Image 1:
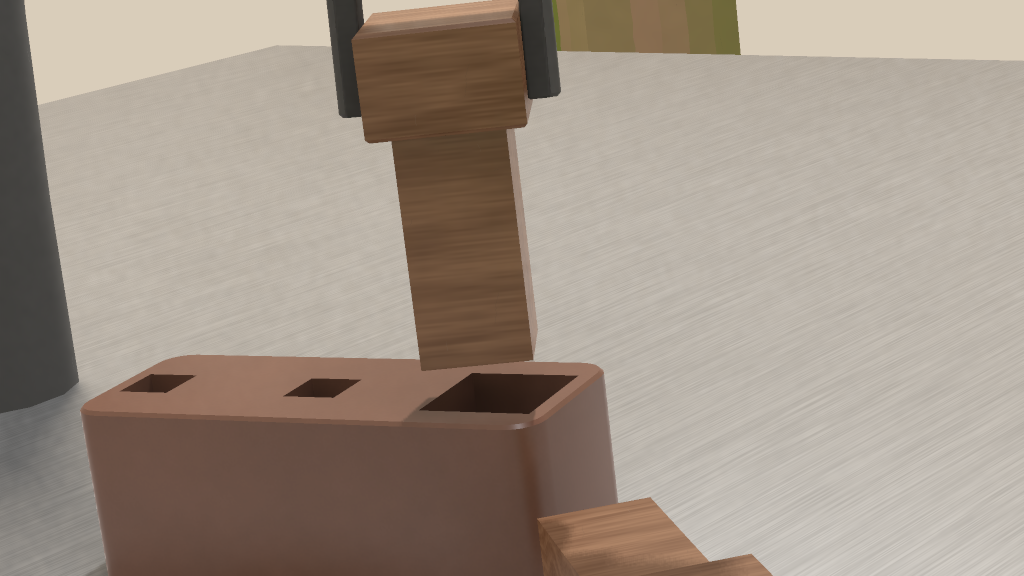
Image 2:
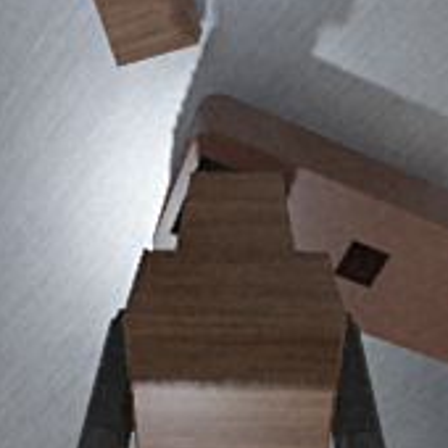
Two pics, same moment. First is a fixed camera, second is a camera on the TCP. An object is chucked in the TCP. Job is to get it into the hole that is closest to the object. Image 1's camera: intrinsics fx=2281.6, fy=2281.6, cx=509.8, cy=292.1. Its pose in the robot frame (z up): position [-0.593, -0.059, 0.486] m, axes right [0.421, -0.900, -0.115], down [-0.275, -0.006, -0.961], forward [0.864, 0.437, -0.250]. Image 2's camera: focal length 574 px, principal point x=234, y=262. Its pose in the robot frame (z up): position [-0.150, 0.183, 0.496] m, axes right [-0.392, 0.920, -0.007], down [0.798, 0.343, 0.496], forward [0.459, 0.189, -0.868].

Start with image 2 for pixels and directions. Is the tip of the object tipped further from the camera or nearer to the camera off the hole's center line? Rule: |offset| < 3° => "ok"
ok

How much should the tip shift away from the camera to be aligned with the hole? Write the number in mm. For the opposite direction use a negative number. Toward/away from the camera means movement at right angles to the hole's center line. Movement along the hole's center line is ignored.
6

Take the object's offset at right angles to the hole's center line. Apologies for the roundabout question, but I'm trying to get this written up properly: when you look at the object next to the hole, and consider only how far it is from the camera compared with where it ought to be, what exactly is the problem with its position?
It's too close to the camera

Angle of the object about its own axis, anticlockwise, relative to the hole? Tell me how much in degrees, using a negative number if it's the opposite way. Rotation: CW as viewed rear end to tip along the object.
22

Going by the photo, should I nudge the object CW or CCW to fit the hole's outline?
Nudge it 22° CW.

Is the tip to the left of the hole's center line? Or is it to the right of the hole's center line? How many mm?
Right, 3 mm

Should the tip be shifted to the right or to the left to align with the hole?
Left
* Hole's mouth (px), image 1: x=499, y=392
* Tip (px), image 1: x=480, y=349
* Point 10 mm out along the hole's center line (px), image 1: x=495, y=357
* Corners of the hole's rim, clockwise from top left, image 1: x=418, y=410, x=471, y=373, x=578, y=375, x=529, y=413
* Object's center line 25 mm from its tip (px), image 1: x=469, y=259
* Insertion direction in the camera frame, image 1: [0.12, 0.96, 0.25]
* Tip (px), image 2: x=235, y=213
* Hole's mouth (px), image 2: x=227, y=212
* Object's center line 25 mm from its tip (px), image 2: x=235, y=249
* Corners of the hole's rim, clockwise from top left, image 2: x=201, y=155, x=287, y=190, x=250, y=263, x=169, y=233
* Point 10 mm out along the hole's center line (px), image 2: x=226, y=224
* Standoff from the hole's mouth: 14 mm
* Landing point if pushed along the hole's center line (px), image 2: x=235, y=197
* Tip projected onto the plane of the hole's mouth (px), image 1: x=487, y=400

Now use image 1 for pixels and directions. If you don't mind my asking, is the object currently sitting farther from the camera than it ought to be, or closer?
closer

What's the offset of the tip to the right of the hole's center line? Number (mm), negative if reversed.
-4

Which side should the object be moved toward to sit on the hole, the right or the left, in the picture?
right
